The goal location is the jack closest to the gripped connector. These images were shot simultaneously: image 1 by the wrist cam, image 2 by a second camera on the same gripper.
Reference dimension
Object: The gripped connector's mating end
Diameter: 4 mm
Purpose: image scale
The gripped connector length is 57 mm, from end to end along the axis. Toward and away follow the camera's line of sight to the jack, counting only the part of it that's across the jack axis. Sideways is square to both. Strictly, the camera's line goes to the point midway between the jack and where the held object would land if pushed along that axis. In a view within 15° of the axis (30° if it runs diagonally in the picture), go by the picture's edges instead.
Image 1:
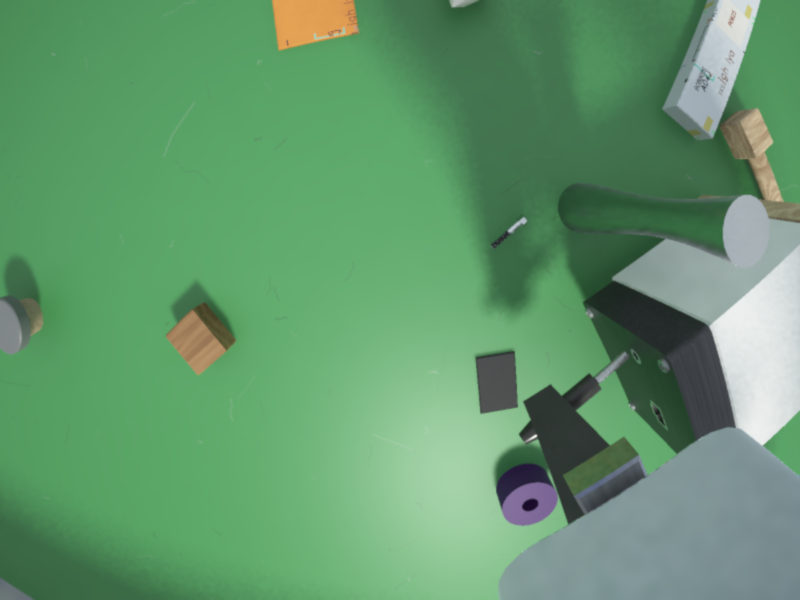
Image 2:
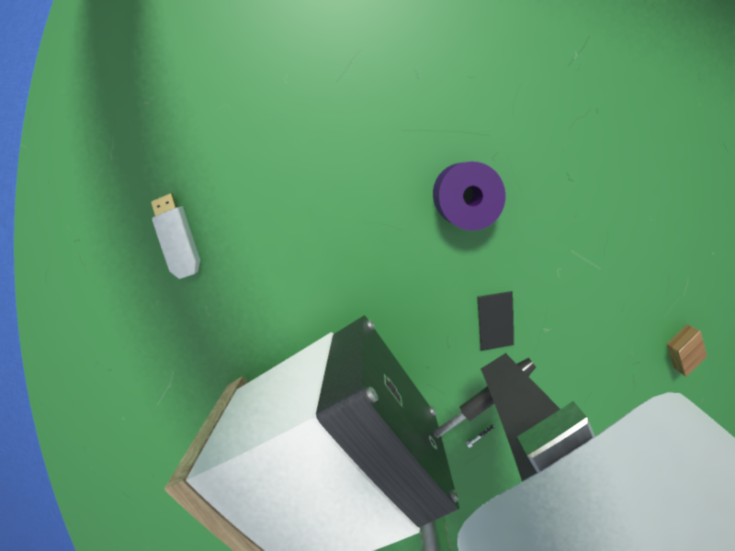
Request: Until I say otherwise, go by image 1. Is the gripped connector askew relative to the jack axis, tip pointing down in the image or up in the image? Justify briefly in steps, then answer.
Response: Tip at (627, 353)
50 mm back along its center line: (535, 429)
If it were straight, that would be at (528, 418)
The difference has a component of 12.7 px down in the image
At about 2.33 px/mm, that's 12.7 / 2.33 = 5.5 mm
Its rear end leans asin(5.5 / 50) = 6° that way, so its tip points up in the image
Final answer: up
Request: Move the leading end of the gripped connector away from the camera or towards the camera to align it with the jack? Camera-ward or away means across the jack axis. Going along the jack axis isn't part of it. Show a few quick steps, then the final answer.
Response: Image 1: tip at (627, 353), jack at (635, 356)
Image 2: tip at (434, 435), jack at (432, 442)
Let g be the gap along the axis, d the offset away from image 1's camera, and s the offset downward in image 1
s ≈ -3.1 mm
In image 1 it looks 2.4 mm out along the axis: 0.97 g + 0.25 d = 2.4
In image 2 it looks -2.8 mm across the axis (down is positive): -0.95 d - 0.31 s = -2.8
Solving: g = 1.5 mm, d = 4.0 mm
Final answer: towards
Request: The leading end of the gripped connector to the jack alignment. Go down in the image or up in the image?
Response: down
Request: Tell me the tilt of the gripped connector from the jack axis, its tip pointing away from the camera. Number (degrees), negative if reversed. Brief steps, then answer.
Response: If it were straight, the gripped connector would be seen about 76° from end-on
It's seen about 80° from end-on
Its rear end leans 80 - 76 = 4° away from the camera, so its tip points towards the camera
Final answer: -4
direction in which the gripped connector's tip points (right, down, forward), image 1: [0.75, -0.64, -0.15]
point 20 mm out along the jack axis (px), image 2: (470, 421)
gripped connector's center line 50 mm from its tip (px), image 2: (520, 372)
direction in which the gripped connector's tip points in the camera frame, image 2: [-0.75, 0.63, 0.16]
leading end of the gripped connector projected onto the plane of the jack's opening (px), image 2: (431, 436)
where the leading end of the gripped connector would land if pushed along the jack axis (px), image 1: (630, 351)
